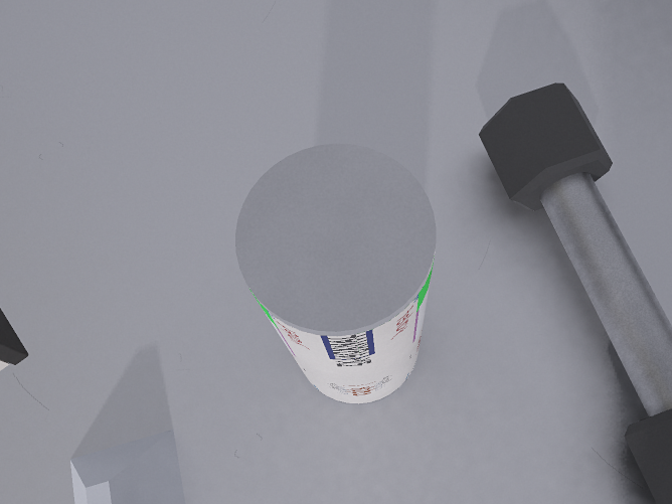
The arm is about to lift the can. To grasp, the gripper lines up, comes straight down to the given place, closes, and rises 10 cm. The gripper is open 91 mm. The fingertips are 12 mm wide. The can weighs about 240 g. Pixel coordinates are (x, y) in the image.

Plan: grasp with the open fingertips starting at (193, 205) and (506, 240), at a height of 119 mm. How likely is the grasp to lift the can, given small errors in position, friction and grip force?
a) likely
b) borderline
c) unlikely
a
